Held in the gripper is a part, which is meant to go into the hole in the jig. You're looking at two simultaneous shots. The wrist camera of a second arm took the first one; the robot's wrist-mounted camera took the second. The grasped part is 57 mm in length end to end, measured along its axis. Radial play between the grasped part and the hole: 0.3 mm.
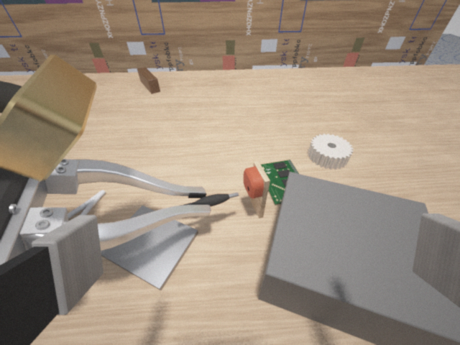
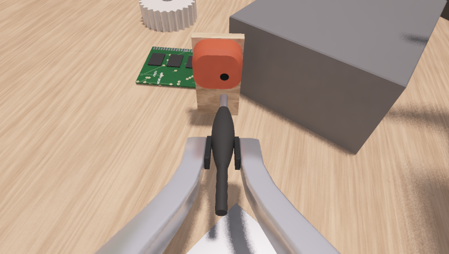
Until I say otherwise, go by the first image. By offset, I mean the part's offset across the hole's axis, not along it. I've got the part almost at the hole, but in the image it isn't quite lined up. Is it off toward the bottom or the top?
bottom
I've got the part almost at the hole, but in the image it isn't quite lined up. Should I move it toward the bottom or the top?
top
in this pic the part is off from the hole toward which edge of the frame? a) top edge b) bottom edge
b
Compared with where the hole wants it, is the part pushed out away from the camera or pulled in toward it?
Pushed out
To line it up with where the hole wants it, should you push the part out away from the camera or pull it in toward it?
Pull in
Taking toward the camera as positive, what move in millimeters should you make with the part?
3.4 mm
